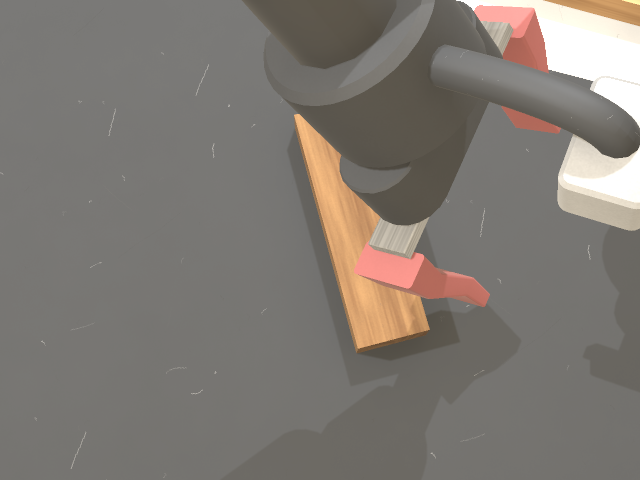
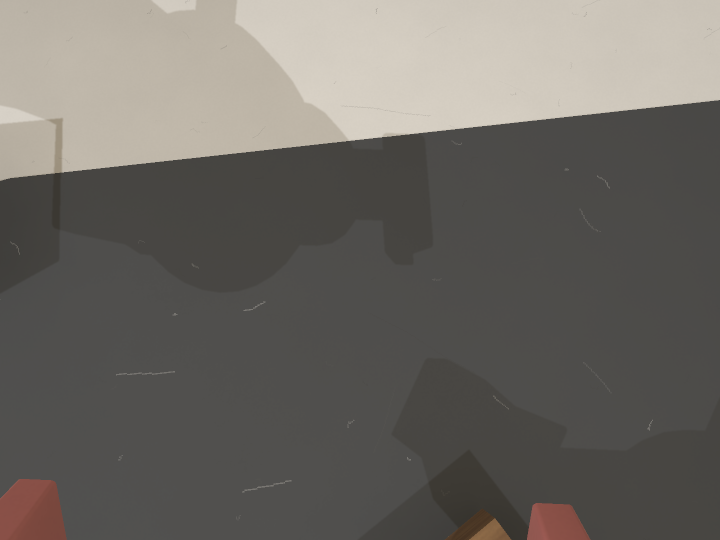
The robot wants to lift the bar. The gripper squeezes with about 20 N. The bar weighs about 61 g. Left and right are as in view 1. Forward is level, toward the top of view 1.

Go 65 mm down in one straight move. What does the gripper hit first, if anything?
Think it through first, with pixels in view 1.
Path of the gripper's tip: [503, 207] to [479, 241]
Height above the table: 97 mm to 32 mm
Nothing is in the way.
Answer: Nothing
